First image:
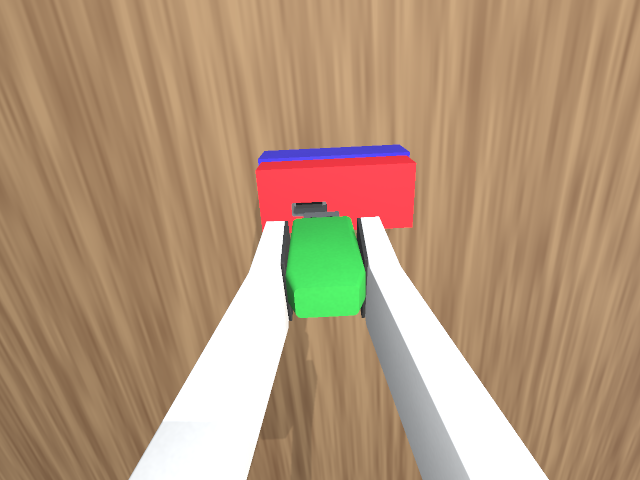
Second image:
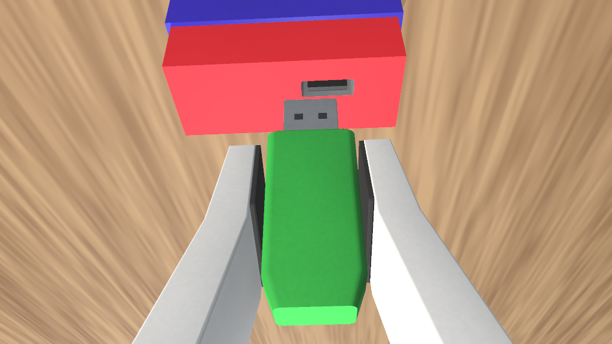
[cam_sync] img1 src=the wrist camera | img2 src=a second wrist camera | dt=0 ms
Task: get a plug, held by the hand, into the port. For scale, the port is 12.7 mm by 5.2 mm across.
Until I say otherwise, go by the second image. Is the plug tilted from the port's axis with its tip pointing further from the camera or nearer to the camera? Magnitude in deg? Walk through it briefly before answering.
If it were straight, the plug would be seen about 46° from end-on
It's seen about 44° from end-on
Its rear end leans 46 - 44 = 2° nearer to the camera, so its tip points further from the camera
So: 2° further
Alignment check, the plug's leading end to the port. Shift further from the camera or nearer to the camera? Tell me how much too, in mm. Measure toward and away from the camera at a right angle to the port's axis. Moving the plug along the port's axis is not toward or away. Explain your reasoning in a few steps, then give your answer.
The second image: tip at [310, 105], port at [327, 88]
The first image: tip at [321, 217], port at [309, 209]
Let g be the gap along the axis, d the offset away from the second image's camera, and s the offset to the right in the second image
s ≈ -4.2 mm
In the second image it looks 3.6 mm out along the axis: 0.69 g + 0.72 d + 0.02 s = 3.6
In the first image it looks 2.7 mm out along the axis: 0.32 g - 0.94 d + 0.13 s = 2.7
Solving: g = 6.6 mm, d = -1.2 mm
So: 1.2 mm further
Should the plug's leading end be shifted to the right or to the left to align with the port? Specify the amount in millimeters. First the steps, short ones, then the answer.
Tip at [310, 105], port at [327, 88]
Gap along the axis ≈ 6.6 mm
Pushed straight in, it lands at [309, 85]
Its miss has a component of 17.8 px to the left
Scale that way ≈ 4.19 px/mm
Offset = 17.8 / 4.19 = 4.2 mm
So: 4.2 mm right
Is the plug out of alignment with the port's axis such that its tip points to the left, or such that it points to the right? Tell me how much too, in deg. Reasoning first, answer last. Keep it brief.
Tip at [310, 105]
50 mm back along its center line: [315, 312]
If it were straight, that would be at [318, 315]
The difference has a component of 2.7 px to the left
At about 5.86 px/mm, that's 2.7 / 5.86 = 0.5 mm
Its rear end leans asin(0.5 / 50) = 1° that way, so its tip points to the right
So: 1° right
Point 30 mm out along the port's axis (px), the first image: [307, 242]
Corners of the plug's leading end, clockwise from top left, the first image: [303, 212], [338, 210], [339, 223], [304, 224]
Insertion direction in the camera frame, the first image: [-0.01, -0.40, 0.92]
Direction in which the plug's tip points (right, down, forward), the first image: [-0.02, -0.42, 0.91]
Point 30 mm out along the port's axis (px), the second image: [334, 190]
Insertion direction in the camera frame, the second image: [-0.02, -0.80, 0.60]
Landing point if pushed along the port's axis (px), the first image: [321, 211]
